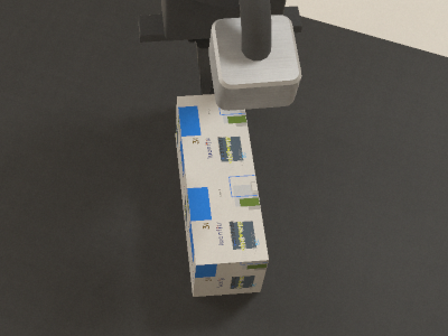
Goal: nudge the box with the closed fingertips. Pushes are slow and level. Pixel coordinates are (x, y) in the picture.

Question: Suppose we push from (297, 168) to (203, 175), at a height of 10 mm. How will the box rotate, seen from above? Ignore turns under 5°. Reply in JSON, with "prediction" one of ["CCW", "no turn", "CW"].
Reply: {"prediction": "CCW"}
